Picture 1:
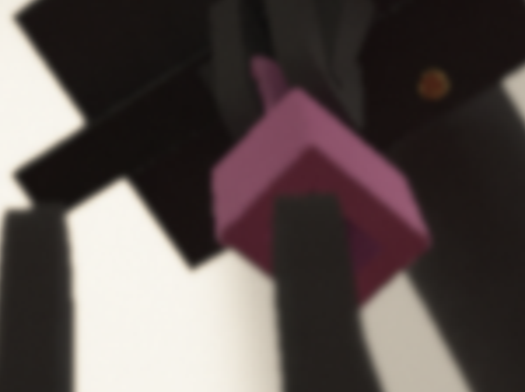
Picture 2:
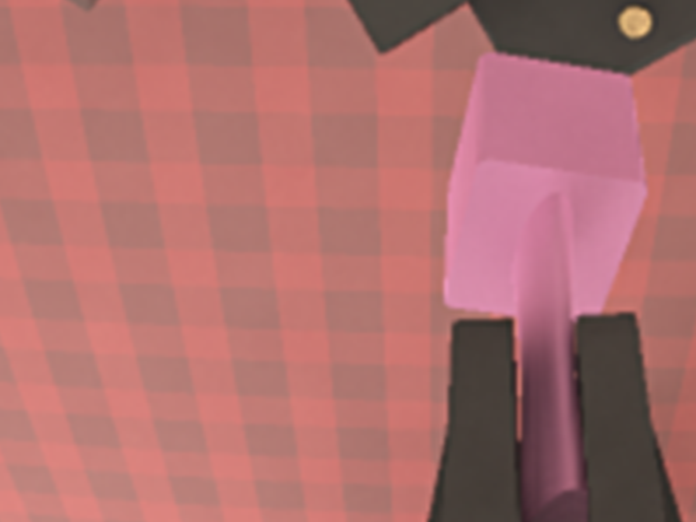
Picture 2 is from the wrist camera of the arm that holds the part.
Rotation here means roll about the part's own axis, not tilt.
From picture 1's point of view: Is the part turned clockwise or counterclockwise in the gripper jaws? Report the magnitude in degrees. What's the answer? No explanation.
counterclockwise, 15°

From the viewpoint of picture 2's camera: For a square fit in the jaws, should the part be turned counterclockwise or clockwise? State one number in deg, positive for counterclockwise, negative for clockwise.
15
